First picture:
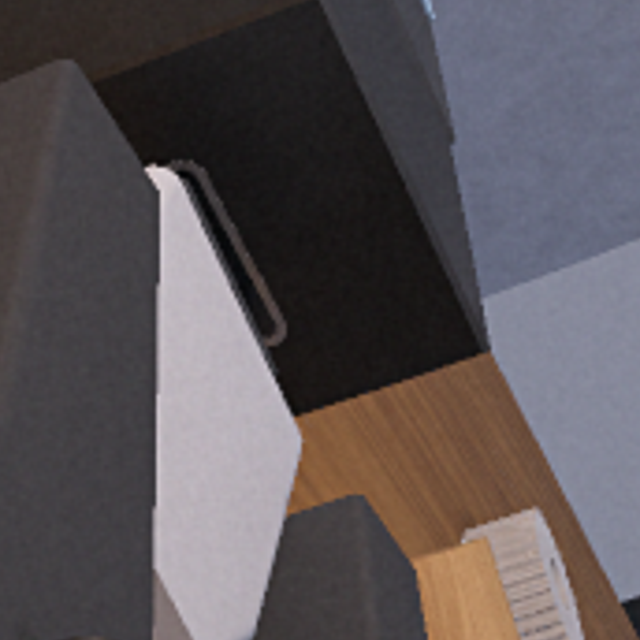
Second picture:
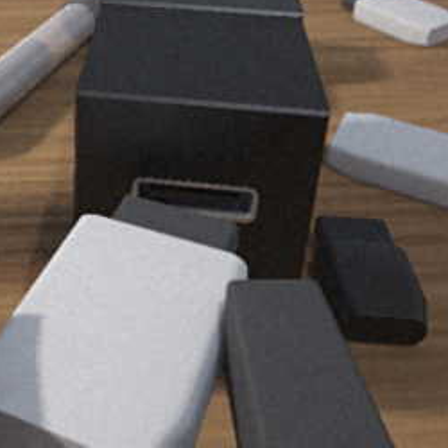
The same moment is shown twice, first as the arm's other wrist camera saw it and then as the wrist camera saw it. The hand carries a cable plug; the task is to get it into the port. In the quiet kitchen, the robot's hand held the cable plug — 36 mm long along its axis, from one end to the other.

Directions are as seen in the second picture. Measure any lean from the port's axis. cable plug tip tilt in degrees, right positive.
17
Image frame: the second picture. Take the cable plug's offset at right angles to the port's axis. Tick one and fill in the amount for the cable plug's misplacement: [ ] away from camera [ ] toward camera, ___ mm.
Toward camera, 1.0 mm
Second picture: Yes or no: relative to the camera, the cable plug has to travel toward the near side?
No
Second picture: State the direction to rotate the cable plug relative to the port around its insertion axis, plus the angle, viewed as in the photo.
clockwise, 2°
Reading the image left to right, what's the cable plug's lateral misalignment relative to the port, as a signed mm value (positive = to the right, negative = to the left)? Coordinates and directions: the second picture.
-1.8 mm
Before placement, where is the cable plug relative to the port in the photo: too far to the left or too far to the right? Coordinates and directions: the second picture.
It's too far to the left.
